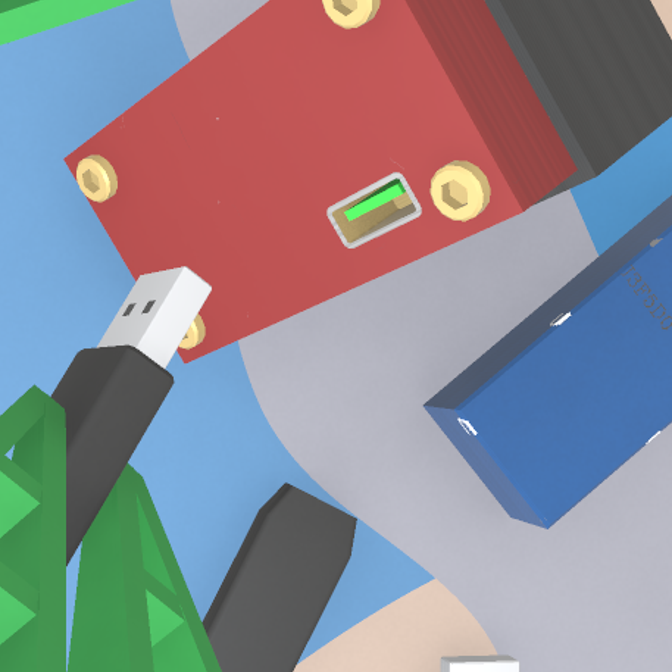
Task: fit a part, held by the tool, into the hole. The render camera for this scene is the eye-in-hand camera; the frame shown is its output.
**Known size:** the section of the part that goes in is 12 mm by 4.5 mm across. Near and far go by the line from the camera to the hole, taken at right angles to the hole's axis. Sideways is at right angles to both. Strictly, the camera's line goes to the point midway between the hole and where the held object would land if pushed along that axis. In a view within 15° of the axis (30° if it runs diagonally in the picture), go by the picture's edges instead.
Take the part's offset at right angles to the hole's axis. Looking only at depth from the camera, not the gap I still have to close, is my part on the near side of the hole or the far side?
It's on the far side.
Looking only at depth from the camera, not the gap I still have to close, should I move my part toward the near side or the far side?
Toward the near side.
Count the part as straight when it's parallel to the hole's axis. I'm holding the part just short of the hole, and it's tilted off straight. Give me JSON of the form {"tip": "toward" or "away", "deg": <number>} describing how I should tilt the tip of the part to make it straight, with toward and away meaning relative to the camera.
{"tip": "away", "deg": 20}
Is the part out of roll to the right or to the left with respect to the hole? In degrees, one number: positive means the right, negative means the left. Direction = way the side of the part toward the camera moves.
4
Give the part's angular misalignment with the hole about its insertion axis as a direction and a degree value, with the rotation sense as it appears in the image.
clockwise 4 deg
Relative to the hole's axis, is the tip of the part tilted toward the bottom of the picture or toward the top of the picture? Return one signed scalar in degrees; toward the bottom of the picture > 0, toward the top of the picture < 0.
-25
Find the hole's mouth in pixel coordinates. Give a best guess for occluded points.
(372, 211)
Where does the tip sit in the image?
(176, 280)
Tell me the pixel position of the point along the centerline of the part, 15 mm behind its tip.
(114, 384)
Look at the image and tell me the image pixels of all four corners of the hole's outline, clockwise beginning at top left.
(330, 212), (398, 177), (417, 210), (348, 244)
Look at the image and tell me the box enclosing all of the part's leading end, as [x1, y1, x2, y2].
[140, 264, 214, 294]
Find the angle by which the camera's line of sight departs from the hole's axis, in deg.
40
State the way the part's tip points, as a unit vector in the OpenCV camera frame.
[0.50, -0.83, 0.25]
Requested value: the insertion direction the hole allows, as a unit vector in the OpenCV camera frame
[0.66, -0.45, 0.60]
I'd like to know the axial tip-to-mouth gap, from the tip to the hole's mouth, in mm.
25
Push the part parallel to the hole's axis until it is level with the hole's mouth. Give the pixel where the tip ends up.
(296, 204)
